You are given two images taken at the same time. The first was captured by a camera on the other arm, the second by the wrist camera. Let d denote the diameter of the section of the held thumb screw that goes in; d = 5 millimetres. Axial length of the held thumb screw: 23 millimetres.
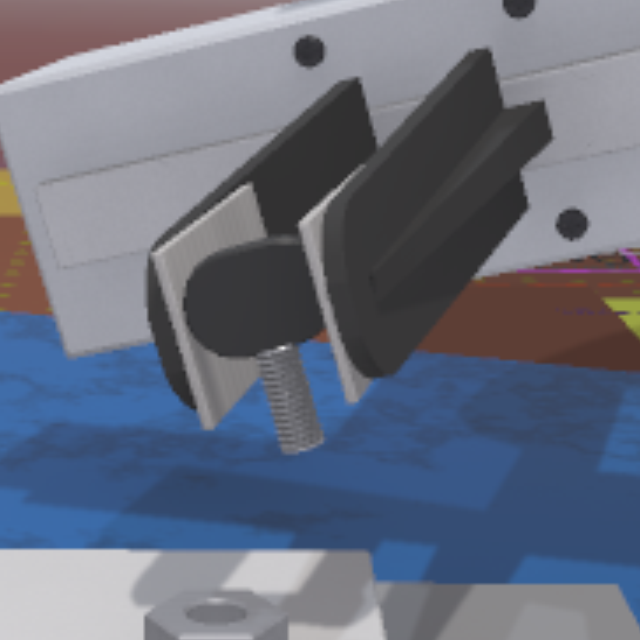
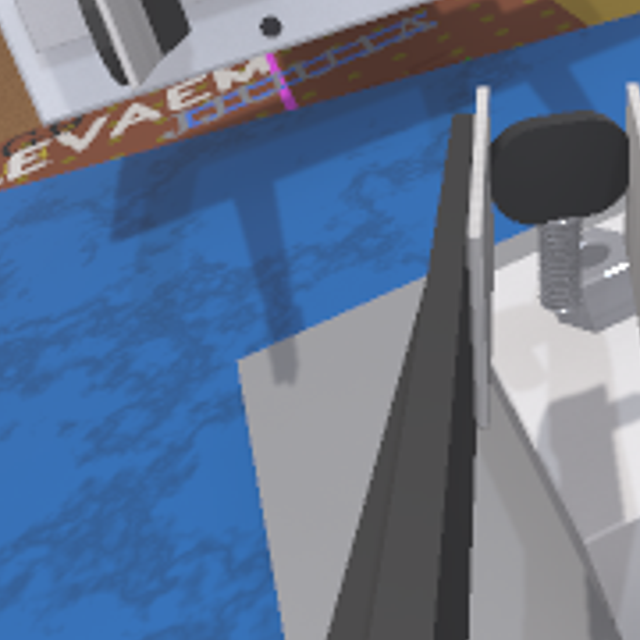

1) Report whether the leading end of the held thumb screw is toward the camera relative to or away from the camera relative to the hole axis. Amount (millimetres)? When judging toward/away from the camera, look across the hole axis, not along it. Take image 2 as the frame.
toward, 23.0 mm
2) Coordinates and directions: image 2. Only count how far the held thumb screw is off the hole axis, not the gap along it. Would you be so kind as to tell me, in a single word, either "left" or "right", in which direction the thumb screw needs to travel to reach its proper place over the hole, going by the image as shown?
right
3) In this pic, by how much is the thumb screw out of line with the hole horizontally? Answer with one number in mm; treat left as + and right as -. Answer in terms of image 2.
+5.1 mm
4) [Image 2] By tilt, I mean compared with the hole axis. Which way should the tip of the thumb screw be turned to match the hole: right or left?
Right
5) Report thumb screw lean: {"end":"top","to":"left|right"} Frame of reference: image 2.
{"end":"top","to":"right"}
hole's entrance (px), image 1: [216, 611]
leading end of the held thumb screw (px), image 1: [303, 445]
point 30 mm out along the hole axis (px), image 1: [221, 310]
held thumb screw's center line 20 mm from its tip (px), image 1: [253, 269]
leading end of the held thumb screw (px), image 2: [560, 301]
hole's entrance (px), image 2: [587, 254]
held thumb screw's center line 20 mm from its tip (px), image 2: [559, 141]
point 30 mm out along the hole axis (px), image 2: [521, 59]
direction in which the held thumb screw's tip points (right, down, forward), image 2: [0.01, 0.90, 0.43]
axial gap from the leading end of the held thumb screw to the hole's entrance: 10.1 mm
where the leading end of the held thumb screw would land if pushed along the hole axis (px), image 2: [585, 368]
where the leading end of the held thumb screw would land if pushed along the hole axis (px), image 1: [300, 533]
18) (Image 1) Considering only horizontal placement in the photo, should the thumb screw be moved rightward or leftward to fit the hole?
It should be moved leftward.
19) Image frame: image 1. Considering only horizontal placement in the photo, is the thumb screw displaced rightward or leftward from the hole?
It's displaced rightward.
